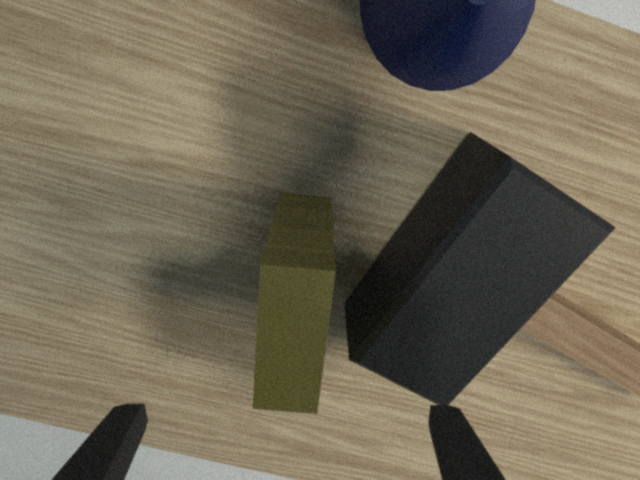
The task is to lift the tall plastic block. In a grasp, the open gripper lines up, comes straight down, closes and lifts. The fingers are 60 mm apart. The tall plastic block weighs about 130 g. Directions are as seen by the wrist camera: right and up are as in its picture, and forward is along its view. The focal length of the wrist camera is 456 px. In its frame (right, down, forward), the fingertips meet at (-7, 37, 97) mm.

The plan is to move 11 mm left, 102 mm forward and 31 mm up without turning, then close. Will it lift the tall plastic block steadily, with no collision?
Yes.

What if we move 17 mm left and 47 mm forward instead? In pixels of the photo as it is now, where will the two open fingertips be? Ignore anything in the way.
(148, 356) and (339, 357)

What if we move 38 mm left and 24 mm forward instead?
(36, 378) and (263, 379)

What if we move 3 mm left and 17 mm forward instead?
(159, 387) and (400, 388)

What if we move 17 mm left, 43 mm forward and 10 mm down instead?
(145, 392) and (340, 393)

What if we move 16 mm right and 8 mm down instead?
(222, 448) and (505, 450)

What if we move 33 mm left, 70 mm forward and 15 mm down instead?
(129, 381) and (293, 382)
